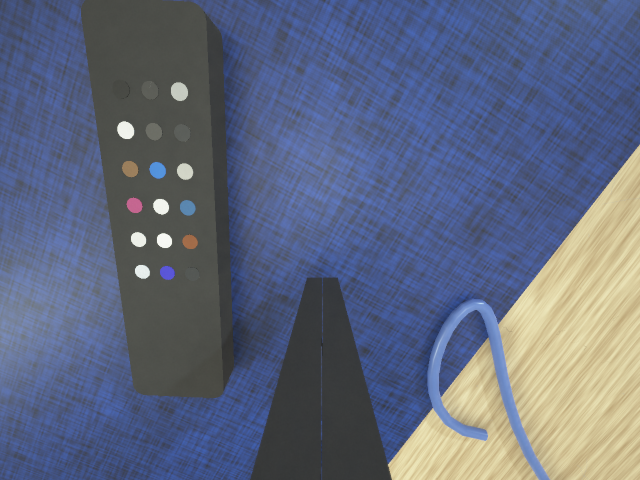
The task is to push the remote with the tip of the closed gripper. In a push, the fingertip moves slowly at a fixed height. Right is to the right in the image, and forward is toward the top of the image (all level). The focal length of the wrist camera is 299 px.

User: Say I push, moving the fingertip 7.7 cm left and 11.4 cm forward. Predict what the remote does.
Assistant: It slides, and turns counterclockwise by about 20° (seen from above).

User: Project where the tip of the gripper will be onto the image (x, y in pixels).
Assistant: (132, 21)

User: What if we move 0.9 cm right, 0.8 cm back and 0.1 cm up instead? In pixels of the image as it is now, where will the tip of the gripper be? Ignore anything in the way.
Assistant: (339, 298)
